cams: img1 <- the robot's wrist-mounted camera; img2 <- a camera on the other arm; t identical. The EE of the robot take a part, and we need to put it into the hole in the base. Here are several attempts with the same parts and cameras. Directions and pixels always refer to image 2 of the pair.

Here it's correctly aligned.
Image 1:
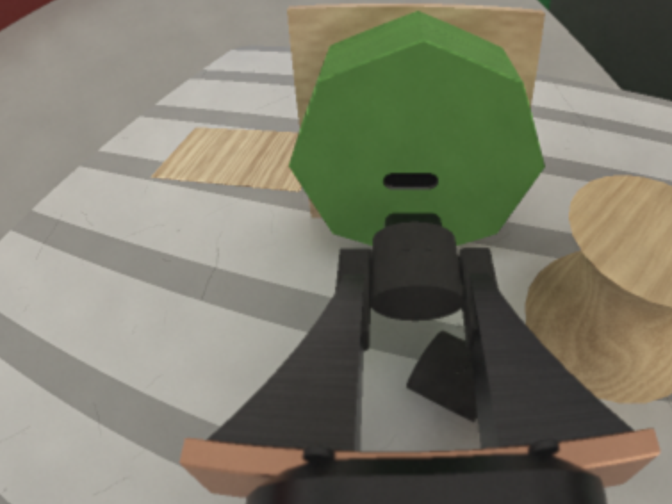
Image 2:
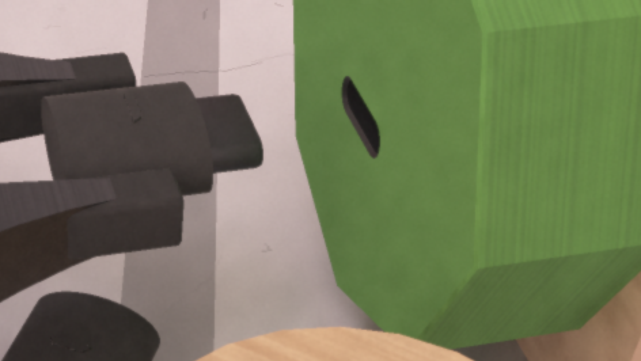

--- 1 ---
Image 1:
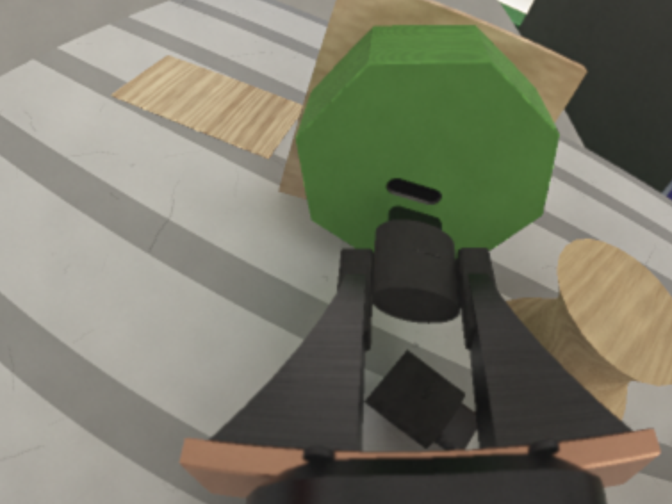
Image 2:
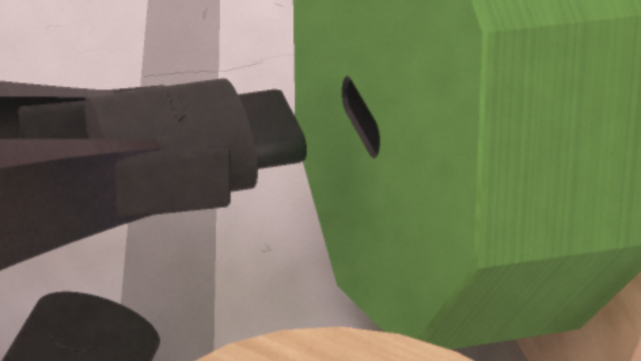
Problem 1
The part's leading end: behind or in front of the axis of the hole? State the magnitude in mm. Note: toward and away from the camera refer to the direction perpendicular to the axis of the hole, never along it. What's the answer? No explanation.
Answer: 0.0 mm
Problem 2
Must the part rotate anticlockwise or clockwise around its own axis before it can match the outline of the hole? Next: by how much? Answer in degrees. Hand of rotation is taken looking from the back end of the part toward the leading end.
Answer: anticlockwise, 0.5 degrees
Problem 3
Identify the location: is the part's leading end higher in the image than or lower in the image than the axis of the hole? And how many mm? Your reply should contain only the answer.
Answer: 0.0 mm
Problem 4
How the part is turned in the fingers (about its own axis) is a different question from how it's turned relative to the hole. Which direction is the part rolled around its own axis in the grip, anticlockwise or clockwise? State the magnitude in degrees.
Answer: clockwise, 20.8 degrees
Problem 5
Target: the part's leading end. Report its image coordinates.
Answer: [291, 124]
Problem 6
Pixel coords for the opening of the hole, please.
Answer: [360, 116]
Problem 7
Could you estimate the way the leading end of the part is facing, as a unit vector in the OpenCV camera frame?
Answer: [0.97, -0.17, 0.15]
